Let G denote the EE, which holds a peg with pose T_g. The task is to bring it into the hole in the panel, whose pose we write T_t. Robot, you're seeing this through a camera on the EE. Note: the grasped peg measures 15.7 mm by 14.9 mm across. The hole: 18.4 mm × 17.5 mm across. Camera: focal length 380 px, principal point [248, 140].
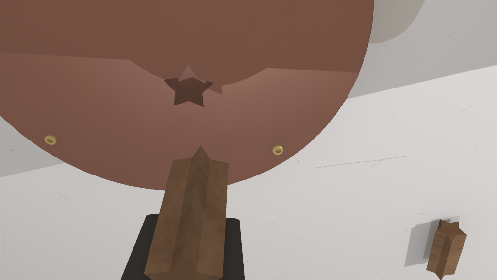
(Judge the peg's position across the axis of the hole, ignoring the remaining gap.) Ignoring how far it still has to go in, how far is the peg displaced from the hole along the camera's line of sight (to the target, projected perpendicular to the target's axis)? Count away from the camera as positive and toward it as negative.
+1.3 mm

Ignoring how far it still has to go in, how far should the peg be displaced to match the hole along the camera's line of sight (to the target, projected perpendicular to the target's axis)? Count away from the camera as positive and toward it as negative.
-1.3 mm

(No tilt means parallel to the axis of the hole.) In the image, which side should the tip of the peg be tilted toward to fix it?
Left

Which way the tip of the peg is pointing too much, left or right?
It points too much to the right.

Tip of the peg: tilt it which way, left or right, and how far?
2° to the left

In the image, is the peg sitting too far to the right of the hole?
Yes

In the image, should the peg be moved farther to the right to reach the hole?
No

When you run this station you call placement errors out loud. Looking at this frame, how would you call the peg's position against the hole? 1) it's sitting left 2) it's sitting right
2

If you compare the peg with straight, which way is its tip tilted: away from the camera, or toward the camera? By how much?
Away from the camera, 3 degrees

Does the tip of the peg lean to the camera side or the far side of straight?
It leans to the far side, by 3°.

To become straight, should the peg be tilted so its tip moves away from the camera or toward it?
It should be tilted so its tip moves toward the camera.
